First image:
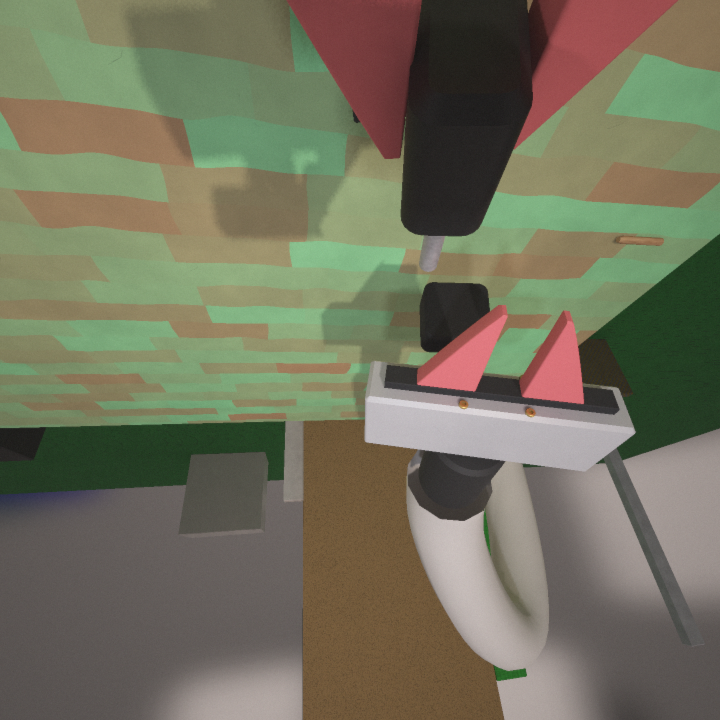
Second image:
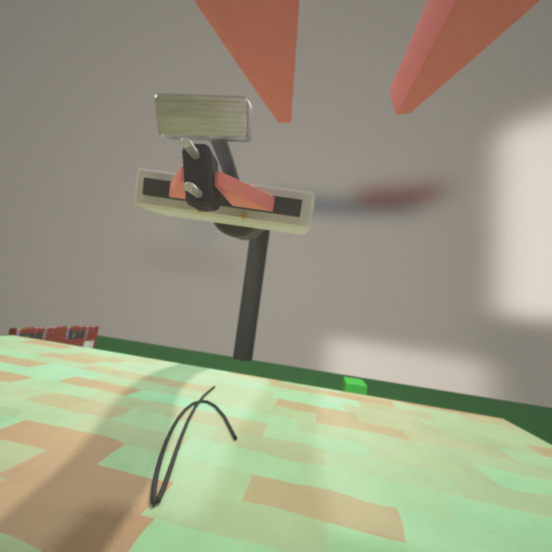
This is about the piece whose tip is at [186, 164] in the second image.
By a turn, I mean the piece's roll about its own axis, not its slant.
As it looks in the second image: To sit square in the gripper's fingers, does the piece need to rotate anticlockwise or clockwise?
Clockwise
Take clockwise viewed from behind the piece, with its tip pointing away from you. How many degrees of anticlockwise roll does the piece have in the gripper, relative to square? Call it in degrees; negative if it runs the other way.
-10
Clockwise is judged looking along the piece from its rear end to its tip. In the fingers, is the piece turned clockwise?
Yes
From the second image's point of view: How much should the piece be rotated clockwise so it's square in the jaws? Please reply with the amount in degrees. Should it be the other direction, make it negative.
+10
